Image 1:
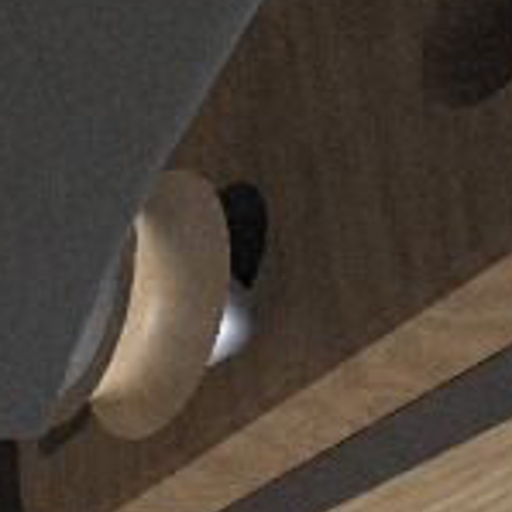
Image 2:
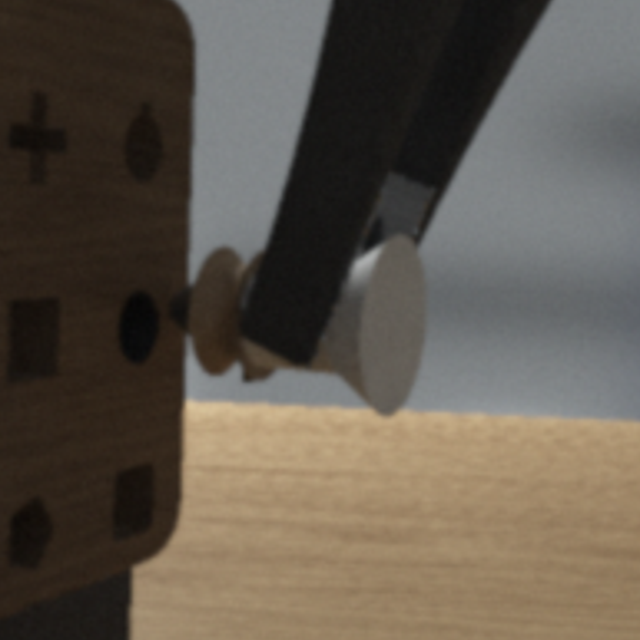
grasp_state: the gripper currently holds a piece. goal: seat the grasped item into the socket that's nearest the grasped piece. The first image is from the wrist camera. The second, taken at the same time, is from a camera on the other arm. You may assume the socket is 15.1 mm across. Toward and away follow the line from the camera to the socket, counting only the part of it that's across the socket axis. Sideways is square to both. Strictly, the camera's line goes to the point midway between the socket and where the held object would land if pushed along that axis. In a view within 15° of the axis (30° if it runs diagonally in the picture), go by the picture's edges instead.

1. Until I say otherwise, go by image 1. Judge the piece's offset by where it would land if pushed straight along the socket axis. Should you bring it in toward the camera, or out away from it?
Out away from it
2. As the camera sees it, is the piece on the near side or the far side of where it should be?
the near side
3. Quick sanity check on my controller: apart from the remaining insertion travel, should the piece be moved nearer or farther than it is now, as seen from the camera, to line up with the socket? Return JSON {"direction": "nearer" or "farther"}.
{"direction": "farther"}
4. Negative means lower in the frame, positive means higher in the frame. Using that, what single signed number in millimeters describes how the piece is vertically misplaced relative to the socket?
-6.6 mm
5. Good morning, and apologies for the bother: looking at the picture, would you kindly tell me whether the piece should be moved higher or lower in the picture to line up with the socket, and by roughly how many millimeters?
Higher, by 6.6 mm
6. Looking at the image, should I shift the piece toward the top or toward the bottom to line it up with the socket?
Shift it toward the top of the image.
